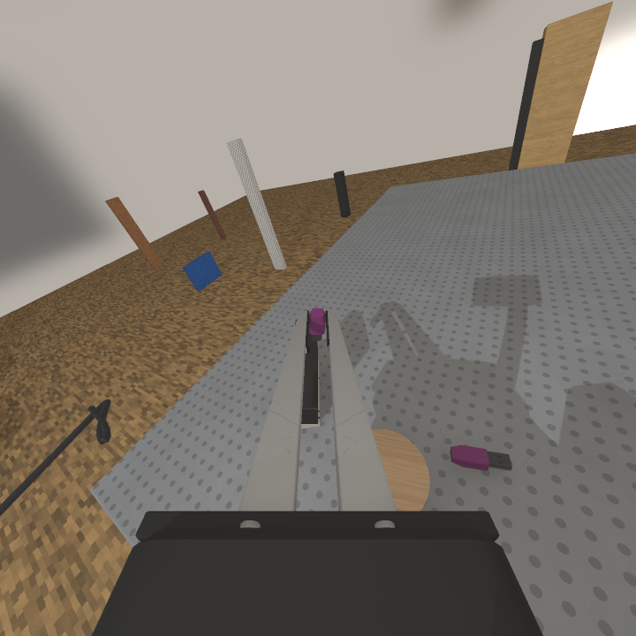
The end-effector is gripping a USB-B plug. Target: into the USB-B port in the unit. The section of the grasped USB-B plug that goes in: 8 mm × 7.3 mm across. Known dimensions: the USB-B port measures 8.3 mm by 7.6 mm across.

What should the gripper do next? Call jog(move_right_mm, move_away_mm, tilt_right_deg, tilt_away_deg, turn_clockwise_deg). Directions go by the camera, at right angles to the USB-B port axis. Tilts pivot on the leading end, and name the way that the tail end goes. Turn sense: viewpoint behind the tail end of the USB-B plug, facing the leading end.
jog(-9.6, -4.3, 0, 18, 0)
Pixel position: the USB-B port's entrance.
(305,349)
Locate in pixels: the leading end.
(317,337)
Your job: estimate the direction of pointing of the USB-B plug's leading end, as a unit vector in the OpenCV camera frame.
[-0.01, 0.56, 0.83]
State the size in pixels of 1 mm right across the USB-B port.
1.3
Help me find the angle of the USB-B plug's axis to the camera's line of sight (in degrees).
30 degrees
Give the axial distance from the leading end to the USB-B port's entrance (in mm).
9.3 mm
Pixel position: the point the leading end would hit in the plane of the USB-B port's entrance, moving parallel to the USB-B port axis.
(317,345)
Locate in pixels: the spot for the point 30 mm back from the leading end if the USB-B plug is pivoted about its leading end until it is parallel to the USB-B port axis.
(317,305)
